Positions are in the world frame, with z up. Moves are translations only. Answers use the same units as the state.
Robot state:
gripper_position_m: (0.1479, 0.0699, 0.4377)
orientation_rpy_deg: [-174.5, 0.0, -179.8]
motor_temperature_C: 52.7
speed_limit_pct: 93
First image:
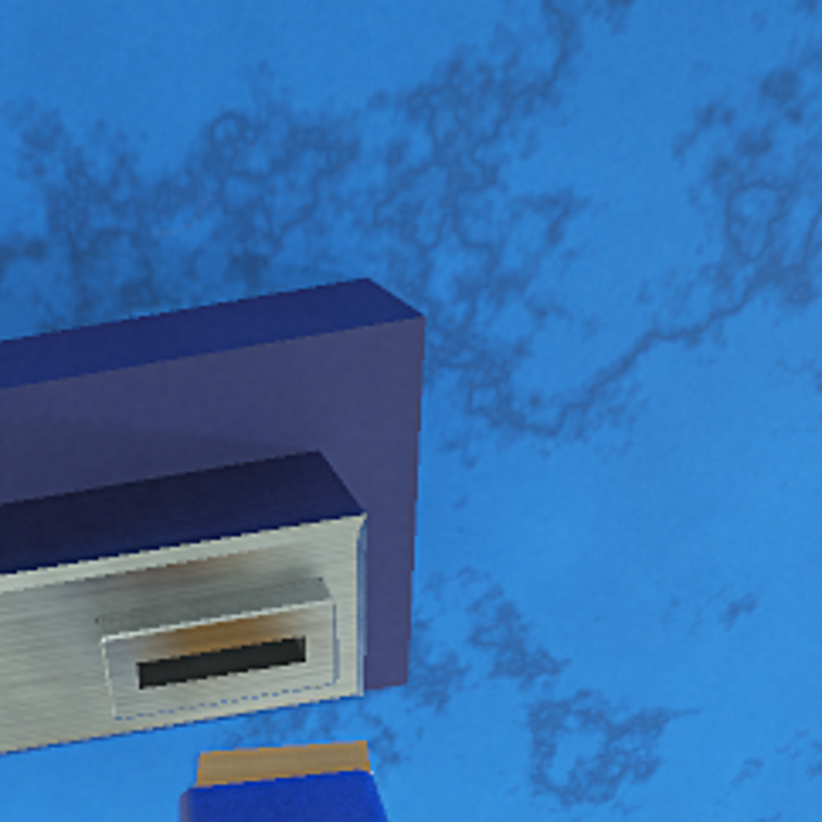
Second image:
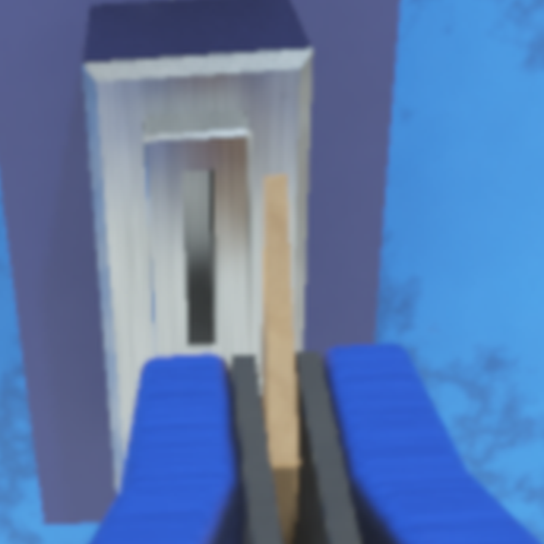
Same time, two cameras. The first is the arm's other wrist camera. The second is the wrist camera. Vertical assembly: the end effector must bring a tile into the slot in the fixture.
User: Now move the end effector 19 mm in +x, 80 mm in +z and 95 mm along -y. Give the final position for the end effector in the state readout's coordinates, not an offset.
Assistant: (0.1669, -0.0251, 0.5177)
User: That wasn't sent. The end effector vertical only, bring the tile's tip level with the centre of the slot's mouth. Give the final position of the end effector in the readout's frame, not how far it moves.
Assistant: (0.1479, 0.0699, 0.4250)
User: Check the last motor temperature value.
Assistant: 52.7 C
